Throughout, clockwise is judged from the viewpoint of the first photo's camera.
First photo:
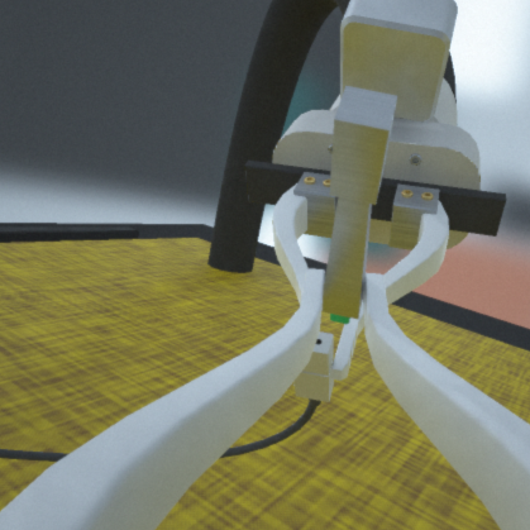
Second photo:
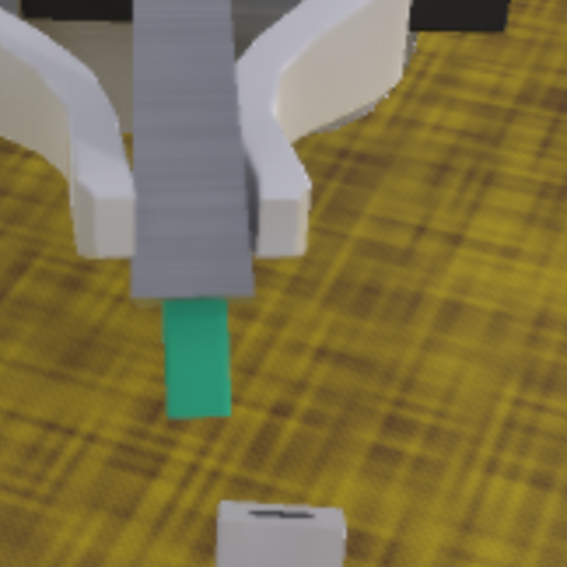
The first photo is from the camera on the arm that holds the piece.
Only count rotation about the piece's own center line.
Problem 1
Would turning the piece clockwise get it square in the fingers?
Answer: no
